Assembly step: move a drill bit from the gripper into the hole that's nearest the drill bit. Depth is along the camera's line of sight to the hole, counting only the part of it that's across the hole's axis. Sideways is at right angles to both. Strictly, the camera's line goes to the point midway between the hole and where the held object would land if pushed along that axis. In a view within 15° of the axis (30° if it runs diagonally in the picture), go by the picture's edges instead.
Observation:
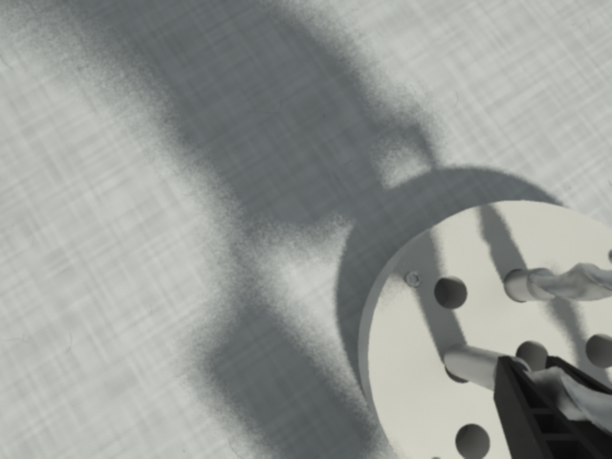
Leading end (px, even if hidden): (458, 359)
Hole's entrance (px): (461, 365)
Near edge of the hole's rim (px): (445, 359)
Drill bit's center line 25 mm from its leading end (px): (495, 371)
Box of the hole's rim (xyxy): [444, 347, 478, 383]
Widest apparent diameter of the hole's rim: 36 px
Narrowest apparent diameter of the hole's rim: 33 px
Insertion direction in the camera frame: [-0.02, 0.16, 0.99]
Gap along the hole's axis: 1.3 mm
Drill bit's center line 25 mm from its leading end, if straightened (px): (490, 371)
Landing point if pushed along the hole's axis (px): (456, 358)
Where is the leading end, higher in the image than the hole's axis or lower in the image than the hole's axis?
Higher
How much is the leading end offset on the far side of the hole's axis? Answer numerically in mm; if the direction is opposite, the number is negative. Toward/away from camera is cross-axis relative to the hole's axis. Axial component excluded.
-2.1
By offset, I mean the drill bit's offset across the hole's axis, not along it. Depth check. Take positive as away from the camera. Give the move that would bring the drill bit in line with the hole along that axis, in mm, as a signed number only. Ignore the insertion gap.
+2.1
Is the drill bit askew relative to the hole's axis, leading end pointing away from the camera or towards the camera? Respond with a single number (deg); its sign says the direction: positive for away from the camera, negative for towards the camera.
-3
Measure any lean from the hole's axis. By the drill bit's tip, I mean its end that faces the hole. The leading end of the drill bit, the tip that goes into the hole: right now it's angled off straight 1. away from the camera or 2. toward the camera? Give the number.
2
